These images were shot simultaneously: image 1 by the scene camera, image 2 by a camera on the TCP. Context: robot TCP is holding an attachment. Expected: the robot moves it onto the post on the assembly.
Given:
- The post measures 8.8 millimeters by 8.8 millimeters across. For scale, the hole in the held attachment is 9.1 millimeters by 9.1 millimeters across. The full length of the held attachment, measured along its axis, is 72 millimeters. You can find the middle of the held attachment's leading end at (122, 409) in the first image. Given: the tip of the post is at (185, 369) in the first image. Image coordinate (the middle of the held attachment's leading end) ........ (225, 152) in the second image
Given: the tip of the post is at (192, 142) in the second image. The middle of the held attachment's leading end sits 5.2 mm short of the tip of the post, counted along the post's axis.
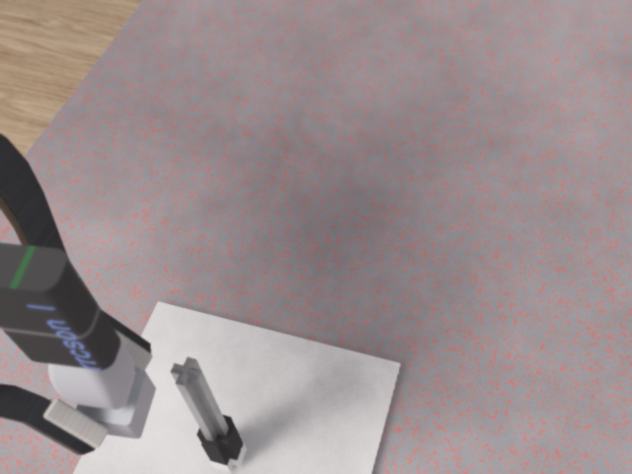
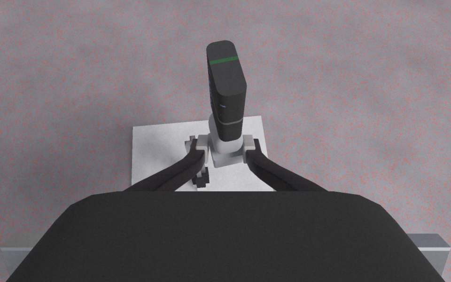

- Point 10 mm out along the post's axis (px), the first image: (177, 354)
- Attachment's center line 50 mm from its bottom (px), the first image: (54, 322)
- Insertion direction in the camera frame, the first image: [0.05, 0.56, 0.83]
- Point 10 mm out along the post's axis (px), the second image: (190, 134)
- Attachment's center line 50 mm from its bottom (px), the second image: (225, 103)
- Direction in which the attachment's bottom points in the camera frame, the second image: [0.00, 0.40, 0.91]
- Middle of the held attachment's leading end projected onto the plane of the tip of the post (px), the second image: (225, 155)
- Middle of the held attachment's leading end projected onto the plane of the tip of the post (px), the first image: (128, 416)
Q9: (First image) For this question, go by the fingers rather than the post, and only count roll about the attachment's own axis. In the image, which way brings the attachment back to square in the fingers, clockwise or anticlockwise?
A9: clockwise
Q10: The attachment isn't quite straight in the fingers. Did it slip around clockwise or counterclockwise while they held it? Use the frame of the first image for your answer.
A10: It slipped around counterclockwise, 13 degrees.
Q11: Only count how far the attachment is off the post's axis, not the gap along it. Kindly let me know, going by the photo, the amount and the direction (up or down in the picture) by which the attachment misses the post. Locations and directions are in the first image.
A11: Down, 14 mm
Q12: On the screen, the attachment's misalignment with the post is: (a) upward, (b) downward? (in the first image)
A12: (b) downward
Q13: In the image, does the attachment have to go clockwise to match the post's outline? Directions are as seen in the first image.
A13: Yes.
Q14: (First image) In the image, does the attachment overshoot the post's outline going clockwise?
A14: No.
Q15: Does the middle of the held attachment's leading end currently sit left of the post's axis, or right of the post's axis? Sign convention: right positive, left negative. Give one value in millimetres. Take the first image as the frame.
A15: -14
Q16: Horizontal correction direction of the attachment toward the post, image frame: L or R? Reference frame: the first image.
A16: R
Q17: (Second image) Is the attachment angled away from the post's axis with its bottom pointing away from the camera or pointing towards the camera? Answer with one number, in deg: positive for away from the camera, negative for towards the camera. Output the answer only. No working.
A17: 0
